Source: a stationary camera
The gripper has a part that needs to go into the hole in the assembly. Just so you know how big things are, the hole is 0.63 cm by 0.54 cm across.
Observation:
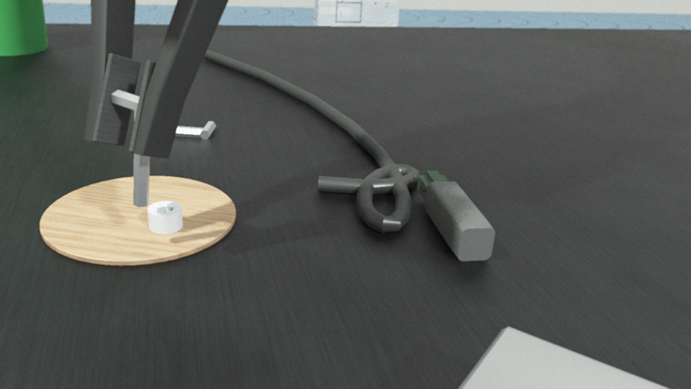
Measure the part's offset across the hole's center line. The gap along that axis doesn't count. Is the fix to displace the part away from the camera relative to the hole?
Yes
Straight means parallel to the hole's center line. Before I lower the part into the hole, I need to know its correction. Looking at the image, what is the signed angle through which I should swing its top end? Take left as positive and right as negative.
4.7°
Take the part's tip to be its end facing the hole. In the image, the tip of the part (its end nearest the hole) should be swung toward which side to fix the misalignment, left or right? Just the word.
right
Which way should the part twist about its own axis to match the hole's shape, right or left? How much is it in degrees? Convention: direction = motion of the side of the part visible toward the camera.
Hard to tell from this view: probably between 5.0° left and 24.0° right. I'd look again from closer, or from another side.
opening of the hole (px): (164, 208)
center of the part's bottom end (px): (141, 205)
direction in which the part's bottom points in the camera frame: [-0.13, 0.92, 0.38]
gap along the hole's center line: 8.6 mm
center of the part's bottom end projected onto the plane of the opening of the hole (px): (142, 226)
